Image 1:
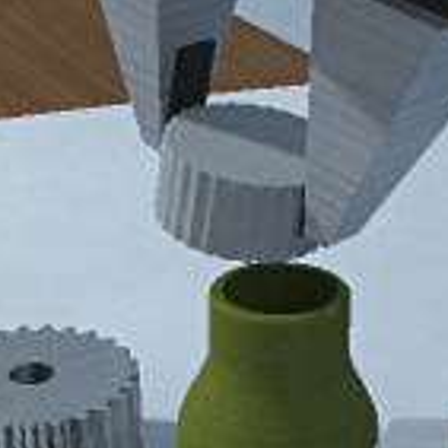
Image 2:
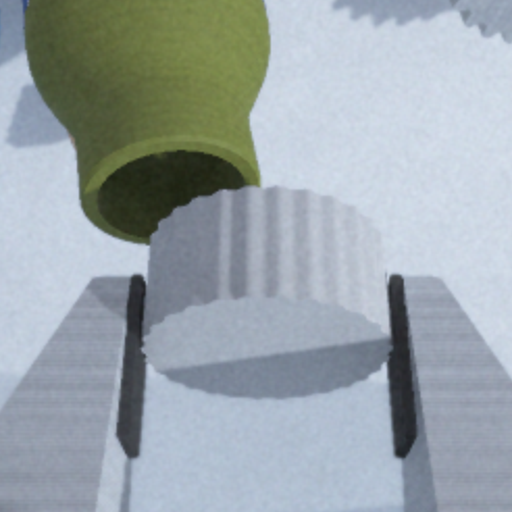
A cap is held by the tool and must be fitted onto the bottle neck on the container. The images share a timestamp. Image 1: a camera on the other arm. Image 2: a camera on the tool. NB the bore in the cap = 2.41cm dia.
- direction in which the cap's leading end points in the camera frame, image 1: [-0.22, 0.79, 0.57]
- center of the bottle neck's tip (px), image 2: (172, 198)
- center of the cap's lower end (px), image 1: (242, 216)
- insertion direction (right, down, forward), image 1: [-0.08, 0.86, 0.50]
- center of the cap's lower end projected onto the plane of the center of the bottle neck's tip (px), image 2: (254, 196)
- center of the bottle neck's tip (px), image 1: (280, 289)
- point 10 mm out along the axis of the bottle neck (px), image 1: (281, 233)
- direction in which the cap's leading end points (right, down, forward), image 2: [0.00, -0.87, 0.49]
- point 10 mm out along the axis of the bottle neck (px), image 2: (182, 264)
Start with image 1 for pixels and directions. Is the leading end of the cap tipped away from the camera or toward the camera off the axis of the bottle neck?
away
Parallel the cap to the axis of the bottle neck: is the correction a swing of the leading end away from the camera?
no
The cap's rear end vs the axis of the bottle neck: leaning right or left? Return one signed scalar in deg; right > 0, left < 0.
7
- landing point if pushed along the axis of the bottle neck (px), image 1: (241, 267)
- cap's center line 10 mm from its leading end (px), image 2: (266, 325)
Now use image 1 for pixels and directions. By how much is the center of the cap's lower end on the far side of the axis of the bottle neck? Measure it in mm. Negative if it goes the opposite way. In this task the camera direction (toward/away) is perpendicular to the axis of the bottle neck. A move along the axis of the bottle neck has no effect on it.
8.8
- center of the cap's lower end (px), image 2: (266, 254)
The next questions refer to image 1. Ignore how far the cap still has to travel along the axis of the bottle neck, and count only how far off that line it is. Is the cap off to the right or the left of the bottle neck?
It's off to the left.
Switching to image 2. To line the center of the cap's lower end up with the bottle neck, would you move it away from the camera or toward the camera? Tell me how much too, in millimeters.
toward, 2.7 mm
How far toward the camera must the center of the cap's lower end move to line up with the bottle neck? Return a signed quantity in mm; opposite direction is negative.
2.7
